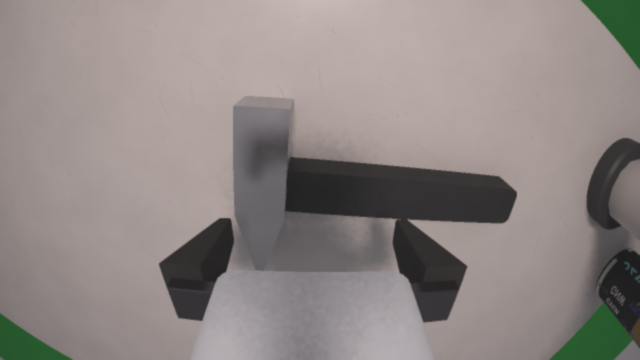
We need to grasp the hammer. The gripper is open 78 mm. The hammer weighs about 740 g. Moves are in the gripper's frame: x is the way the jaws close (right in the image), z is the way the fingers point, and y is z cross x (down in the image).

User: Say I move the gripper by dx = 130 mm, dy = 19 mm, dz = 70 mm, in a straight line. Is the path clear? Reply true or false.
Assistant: false

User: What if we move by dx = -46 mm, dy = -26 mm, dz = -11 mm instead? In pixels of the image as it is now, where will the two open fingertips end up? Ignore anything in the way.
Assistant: (128, 190) and (297, 193)

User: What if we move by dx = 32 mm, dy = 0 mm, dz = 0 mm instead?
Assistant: (299, 231) and (454, 229)

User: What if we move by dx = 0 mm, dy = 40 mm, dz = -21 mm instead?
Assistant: (235, 316) and (390, 318)

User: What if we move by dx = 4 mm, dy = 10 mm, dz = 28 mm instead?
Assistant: (251, 218) and (387, 219)

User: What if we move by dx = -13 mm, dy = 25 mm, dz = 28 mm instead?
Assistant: (227, 237) and (357, 240)

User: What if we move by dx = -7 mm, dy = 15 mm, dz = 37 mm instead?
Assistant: (236, 216) and (365, 218)

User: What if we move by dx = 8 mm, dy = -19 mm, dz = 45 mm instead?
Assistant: (260, 160) and (394, 161)

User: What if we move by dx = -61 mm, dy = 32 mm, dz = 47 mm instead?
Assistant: (169, 228) and (279, 232)
